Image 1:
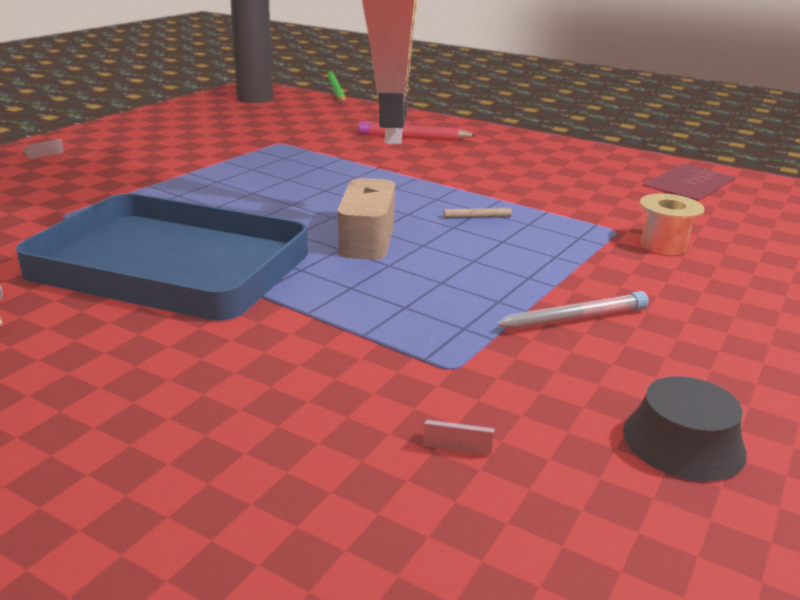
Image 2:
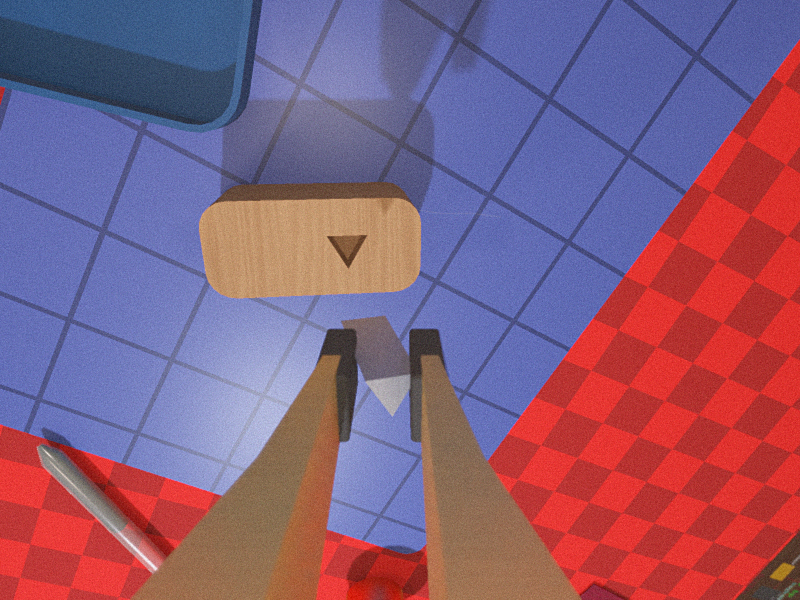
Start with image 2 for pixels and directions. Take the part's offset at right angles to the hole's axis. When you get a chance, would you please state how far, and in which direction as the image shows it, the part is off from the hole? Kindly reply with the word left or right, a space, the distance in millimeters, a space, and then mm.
right 2 mm

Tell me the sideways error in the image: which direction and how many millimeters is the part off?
Right, 2 mm

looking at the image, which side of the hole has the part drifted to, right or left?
right

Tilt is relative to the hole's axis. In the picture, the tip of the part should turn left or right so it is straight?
right

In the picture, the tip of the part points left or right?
left

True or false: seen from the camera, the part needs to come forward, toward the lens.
True

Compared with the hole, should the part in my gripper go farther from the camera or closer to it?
It should go closer to the camera.

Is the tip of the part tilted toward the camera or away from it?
toward
